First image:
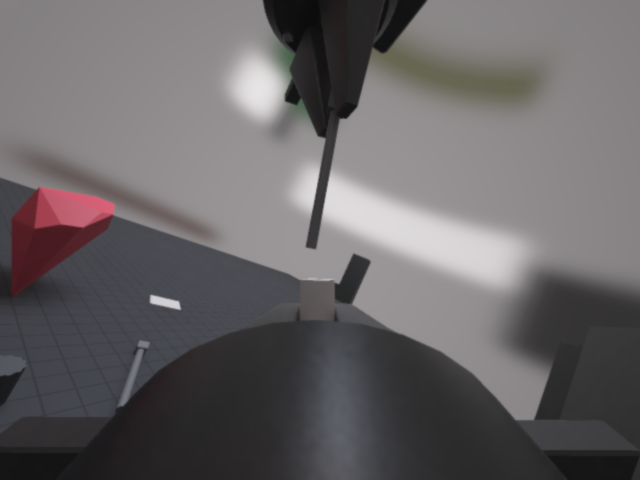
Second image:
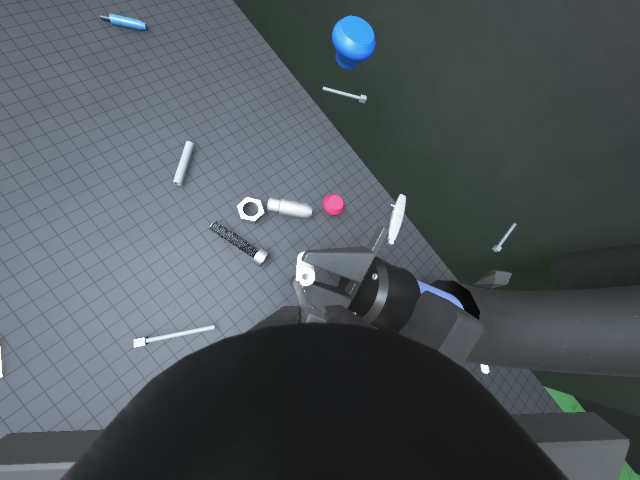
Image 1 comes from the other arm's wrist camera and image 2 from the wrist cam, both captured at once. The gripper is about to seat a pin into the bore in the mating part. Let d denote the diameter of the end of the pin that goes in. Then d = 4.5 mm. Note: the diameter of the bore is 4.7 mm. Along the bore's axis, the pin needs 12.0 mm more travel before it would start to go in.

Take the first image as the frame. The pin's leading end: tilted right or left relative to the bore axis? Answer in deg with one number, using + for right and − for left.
-9
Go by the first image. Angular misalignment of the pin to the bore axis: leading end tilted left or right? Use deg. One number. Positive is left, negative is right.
9
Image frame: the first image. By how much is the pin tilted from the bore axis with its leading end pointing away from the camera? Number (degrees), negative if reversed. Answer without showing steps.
2
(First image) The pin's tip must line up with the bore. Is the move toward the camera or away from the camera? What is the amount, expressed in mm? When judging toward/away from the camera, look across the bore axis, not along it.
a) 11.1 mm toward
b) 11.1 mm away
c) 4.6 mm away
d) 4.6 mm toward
d
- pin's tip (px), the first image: (310, 248)
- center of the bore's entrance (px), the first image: (317, 279)
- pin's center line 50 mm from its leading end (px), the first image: (332, 130)
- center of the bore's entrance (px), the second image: (305, 276)
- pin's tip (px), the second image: (297, 284)
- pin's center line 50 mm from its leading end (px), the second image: (308, 311)
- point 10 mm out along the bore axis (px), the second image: (305, 281)
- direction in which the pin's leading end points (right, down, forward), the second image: [-0.18, -0.03, 0.98]
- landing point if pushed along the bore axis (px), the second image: (297, 277)
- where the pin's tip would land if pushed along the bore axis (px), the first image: (310, 278)
